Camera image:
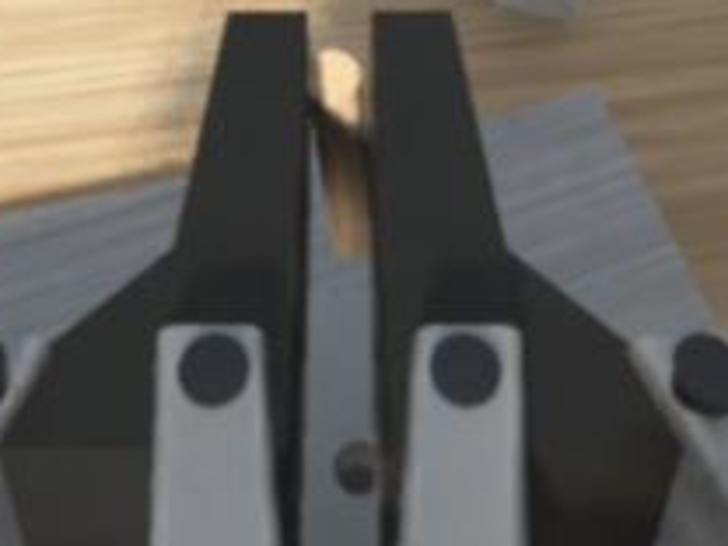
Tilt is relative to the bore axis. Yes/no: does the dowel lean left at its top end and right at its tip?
yes
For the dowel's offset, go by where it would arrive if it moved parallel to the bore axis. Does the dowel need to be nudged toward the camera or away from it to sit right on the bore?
Toward it
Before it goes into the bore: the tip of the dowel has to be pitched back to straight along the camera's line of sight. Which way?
Toward the lens
